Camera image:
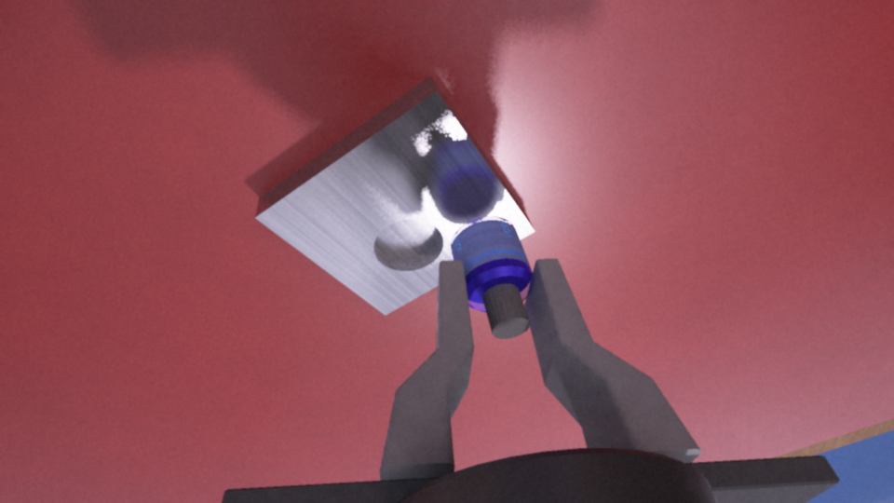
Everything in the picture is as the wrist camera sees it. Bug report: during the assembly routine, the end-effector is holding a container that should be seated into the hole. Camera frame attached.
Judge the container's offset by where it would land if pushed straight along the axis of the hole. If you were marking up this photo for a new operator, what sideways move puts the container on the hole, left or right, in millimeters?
Left, 25.8 mm
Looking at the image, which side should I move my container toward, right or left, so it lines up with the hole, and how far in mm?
Left, 25.8 mm
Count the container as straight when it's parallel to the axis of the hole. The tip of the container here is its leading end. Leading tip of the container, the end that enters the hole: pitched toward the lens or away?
Toward the lens
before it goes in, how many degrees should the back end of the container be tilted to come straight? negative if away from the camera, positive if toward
+5.4°
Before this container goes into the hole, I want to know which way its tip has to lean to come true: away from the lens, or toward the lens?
Away from the lens
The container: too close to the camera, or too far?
Too close
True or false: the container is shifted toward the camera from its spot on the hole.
True
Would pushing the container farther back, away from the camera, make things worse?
No
